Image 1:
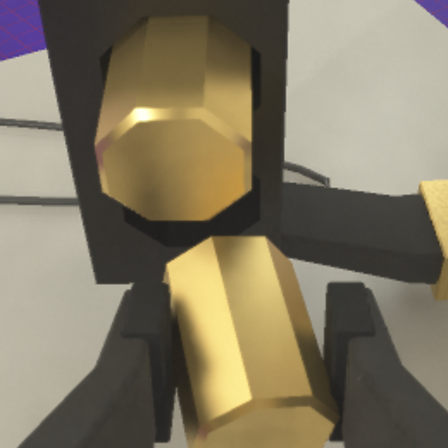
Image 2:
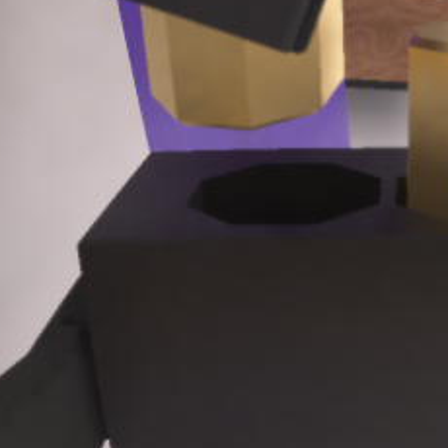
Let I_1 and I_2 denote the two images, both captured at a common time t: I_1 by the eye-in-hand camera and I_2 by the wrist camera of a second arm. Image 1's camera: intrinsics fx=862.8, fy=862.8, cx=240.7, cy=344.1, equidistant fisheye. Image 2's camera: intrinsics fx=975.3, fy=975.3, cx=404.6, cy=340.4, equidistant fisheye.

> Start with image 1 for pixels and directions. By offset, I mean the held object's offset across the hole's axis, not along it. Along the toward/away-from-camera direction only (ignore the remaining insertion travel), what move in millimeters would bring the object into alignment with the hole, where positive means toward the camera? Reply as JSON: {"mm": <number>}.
{"mm": 3.2}
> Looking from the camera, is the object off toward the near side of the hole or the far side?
Far side
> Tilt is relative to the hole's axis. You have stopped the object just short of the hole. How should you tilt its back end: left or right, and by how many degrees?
Left, 12°
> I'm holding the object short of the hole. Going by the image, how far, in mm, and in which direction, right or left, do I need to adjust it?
7.0 mm, left
